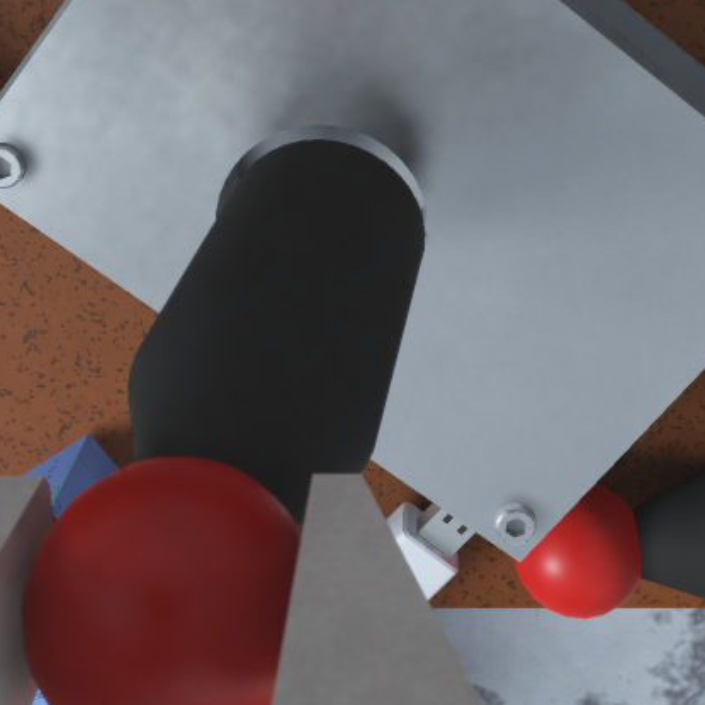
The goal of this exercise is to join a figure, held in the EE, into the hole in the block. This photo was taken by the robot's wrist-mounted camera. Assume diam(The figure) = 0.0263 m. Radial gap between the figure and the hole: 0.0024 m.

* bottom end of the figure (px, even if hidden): [326, 229]
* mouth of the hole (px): [321, 226]
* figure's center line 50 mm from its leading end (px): [228, 467]
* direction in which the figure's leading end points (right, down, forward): [0.12, -0.40, 0.91]
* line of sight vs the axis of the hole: 21 degrees
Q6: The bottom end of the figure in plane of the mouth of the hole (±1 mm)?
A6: no
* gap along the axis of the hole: 17 mm
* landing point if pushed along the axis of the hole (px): [335, 188]
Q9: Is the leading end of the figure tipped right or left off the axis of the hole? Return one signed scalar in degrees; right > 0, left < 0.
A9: +5
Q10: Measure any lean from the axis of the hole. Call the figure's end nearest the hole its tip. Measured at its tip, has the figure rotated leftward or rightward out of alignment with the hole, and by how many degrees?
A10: Rightward, 5°
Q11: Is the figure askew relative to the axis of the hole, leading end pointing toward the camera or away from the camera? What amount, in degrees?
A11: toward, 7 degrees
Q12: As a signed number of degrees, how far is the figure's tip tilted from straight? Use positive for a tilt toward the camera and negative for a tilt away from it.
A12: +7°
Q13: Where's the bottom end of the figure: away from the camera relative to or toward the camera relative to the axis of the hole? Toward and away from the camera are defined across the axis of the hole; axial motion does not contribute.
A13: toward
